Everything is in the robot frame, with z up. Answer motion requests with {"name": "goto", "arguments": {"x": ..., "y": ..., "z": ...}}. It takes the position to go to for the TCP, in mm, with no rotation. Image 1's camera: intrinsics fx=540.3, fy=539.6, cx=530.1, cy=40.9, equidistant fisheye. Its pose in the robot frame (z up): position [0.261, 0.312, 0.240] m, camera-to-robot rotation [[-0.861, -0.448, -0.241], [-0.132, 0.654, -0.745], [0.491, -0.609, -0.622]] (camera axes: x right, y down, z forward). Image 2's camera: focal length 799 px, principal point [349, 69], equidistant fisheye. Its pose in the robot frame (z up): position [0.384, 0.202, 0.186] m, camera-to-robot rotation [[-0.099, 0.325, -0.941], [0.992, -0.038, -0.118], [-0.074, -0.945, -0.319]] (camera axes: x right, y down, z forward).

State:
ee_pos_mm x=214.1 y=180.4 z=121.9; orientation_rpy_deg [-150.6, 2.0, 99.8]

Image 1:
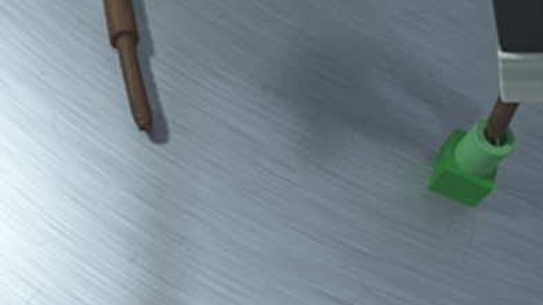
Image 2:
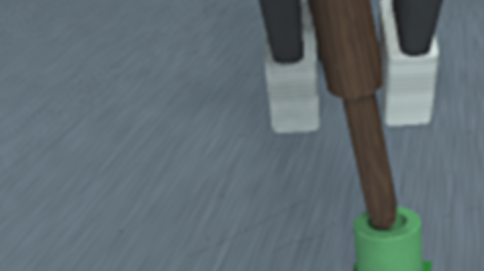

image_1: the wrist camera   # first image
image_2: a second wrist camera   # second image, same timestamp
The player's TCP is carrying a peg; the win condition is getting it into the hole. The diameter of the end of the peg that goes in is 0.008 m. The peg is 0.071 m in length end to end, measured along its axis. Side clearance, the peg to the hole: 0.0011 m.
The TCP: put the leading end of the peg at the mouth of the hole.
{"name": "goto", "arguments": {"x": 212.9, "y": 180.8, "z": 121.2}}

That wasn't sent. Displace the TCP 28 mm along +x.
{"name": "goto", "arguments": {"x": 242.1, "y": 180.4, "z": 121.9}}
